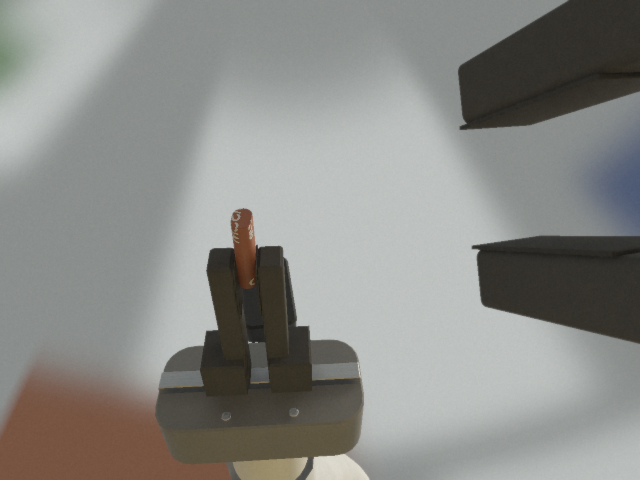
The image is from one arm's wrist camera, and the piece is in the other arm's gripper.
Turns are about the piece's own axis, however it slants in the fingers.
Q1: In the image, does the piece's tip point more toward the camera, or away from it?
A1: toward
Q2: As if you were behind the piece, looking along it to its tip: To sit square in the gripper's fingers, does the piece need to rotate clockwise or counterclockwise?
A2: clockwise
